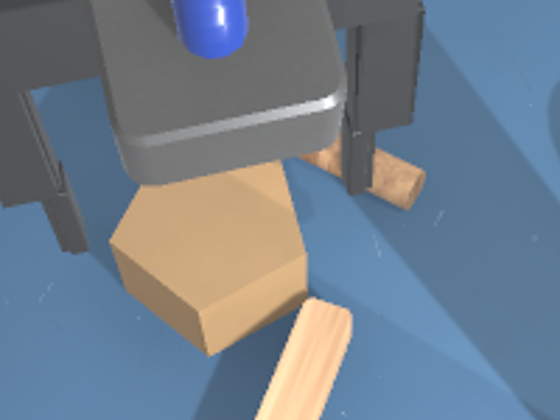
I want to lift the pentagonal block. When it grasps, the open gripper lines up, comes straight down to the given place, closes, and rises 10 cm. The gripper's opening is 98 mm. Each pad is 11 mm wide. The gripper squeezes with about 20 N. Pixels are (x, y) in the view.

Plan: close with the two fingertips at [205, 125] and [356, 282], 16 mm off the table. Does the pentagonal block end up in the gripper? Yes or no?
No
